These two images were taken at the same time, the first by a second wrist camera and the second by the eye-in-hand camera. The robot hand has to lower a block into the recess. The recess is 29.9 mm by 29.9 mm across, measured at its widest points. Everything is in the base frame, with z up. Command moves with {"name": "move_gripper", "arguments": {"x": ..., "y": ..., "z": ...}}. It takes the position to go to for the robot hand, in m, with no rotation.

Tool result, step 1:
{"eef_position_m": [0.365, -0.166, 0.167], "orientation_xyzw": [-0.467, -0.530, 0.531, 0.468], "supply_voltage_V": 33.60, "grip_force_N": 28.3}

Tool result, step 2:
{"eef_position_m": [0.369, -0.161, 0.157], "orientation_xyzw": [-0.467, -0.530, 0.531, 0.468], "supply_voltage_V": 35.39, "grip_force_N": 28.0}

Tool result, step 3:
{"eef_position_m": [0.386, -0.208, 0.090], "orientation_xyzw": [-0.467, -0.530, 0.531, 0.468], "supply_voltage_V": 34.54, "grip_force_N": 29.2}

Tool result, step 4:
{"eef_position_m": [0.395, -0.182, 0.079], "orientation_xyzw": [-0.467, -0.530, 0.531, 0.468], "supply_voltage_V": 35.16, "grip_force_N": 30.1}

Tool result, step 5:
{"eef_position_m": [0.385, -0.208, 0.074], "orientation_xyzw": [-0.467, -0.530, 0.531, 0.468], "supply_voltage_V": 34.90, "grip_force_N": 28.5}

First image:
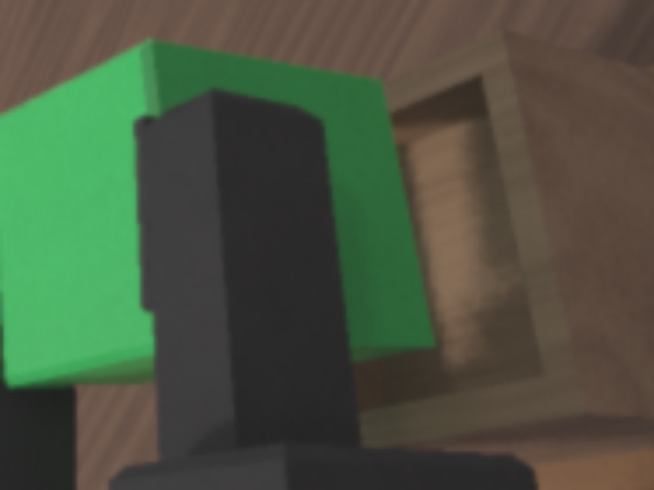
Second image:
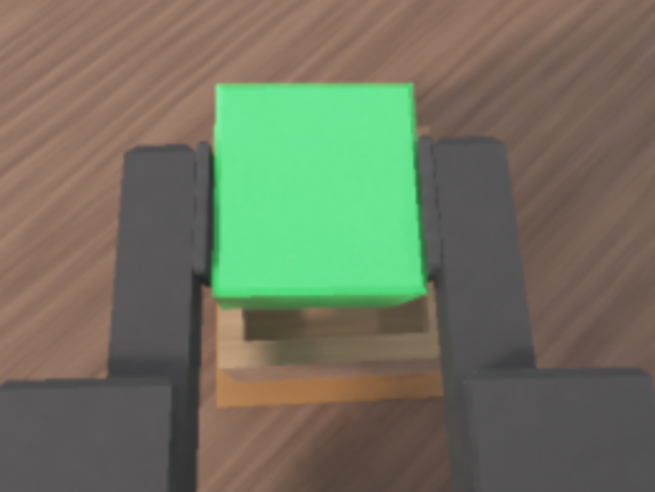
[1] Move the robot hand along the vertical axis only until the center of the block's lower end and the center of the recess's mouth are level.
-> {"name": "move_gripper", "arguments": {"x": 0.385, "y": -0.208, "z": 0.066}}
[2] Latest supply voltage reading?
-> 34.90 V
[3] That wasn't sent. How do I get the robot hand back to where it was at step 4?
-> {"name": "move_gripper", "arguments": {"x": 0.395, "y": -0.182, "z": 0.079}}
